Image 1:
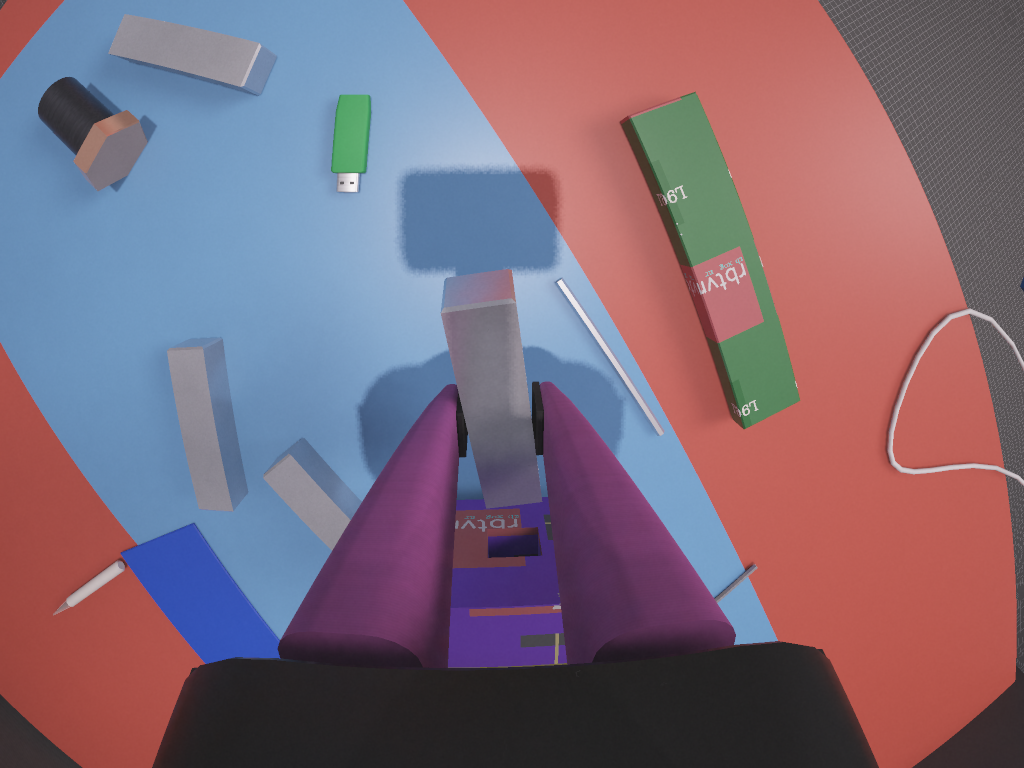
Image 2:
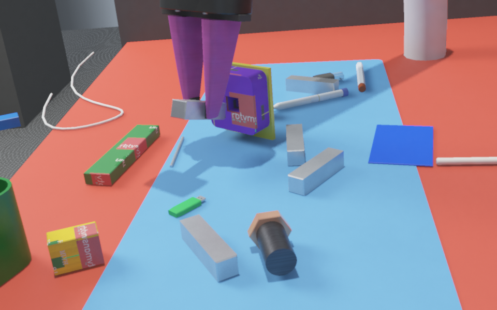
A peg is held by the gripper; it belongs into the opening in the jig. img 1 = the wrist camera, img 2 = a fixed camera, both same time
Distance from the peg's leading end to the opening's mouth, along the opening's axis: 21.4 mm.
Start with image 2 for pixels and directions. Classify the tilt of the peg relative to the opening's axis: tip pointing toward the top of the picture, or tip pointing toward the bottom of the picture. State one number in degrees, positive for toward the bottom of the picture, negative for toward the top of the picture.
+14
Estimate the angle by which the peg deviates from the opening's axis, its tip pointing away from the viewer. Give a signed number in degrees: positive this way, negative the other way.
+16
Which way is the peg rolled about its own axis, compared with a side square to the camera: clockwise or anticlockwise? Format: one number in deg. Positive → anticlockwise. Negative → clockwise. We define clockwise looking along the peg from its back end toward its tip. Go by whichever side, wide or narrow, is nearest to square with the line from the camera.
-7
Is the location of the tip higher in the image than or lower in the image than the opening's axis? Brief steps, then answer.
Tip at (219, 110), opening at (232, 104)
Gap along the axis ≈ 21.4 mm
Pushed straight in, it lands at (232, 103)
Its miss has a component of 1.1 px toward the top of the picture
Scale that way ≈ 0.96 px/mm
Offset = 1.1 / 0.96 = 1.1 mm
=> Higher
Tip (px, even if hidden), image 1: (513, 486)
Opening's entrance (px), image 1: (513, 541)
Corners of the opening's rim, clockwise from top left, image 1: (487, 529), (537, 527), (542, 555), (487, 557)
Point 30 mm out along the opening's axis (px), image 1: (512, 459)
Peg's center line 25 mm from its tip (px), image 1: (502, 427)
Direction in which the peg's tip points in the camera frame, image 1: [0.12, 0.79, 0.61]
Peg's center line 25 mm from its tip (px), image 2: (205, 109)
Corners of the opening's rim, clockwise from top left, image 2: (225, 95), (238, 98), (239, 113), (226, 111)
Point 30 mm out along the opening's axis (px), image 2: (213, 114)
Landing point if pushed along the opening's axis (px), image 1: (514, 544)
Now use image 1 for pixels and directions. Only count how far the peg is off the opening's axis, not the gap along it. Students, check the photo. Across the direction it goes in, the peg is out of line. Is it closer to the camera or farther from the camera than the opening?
Closer
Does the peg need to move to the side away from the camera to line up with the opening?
Yes
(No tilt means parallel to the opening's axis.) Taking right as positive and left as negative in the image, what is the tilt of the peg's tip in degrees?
6°
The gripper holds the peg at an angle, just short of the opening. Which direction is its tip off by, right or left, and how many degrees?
Right, 6 degrees
